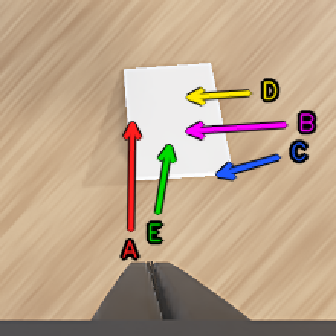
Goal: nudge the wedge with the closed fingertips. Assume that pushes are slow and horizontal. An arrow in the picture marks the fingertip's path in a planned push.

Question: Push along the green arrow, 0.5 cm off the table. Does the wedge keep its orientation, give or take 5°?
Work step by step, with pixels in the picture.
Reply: The push goes from (157, 212) to (169, 147).
In the picture, it goes mostly up.
The center of mass is at (173, 131).
The push's line passes through the center of mass.
Pushing up, through the center of mass, slides it with almost no turn.
Answer: Yes.
